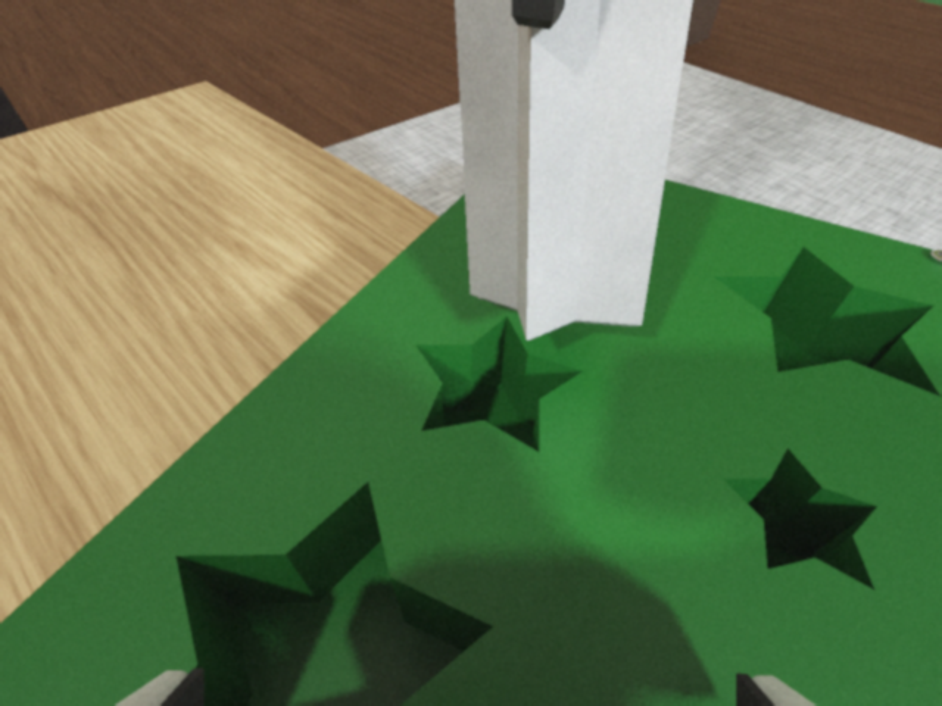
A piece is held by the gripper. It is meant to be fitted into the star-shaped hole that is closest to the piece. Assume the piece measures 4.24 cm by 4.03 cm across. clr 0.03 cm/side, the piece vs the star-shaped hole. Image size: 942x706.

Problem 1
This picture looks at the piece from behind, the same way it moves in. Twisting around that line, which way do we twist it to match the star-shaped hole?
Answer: Clockwise.
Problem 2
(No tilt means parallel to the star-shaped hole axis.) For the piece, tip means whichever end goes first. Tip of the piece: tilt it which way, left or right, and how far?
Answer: 6° to the left
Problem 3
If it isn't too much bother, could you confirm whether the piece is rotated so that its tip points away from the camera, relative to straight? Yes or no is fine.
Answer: No
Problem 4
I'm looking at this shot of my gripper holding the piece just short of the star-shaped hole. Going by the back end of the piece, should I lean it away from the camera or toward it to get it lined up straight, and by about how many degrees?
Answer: Toward the camera, 14°
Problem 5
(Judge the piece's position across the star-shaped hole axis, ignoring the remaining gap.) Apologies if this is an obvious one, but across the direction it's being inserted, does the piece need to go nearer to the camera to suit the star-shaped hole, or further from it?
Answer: nearer
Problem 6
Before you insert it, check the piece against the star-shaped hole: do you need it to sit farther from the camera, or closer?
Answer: Closer
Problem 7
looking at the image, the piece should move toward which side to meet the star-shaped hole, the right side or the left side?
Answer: the left side
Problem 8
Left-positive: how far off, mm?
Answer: -14 mm
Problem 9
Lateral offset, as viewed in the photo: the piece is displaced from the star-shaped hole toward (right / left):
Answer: Right
